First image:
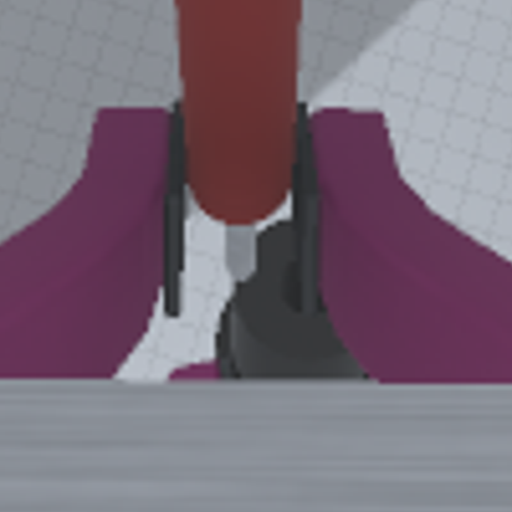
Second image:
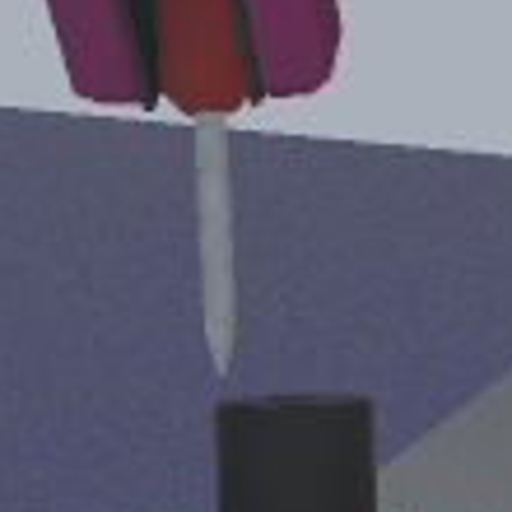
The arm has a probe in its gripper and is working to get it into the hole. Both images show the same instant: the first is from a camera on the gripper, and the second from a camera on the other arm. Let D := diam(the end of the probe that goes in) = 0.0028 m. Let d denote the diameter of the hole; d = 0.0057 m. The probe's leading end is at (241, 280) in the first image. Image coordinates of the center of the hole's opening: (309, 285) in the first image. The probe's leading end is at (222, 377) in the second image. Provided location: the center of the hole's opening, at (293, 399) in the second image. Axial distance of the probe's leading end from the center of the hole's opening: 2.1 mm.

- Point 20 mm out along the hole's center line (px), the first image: (319, 207)
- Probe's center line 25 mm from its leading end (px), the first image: (240, 177)
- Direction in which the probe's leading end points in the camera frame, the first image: [0.02, 0.44, 0.90]
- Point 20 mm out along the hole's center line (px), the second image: (287, 172)
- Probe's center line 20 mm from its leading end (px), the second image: (211, 151)
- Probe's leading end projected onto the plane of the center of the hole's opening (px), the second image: (223, 400)
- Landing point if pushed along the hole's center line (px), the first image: (240, 287)
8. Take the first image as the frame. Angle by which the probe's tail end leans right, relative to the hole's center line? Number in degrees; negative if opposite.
-1
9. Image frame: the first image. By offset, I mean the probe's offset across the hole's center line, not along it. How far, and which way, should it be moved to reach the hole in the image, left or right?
6 mm right
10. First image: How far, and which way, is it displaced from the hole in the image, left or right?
6 mm left
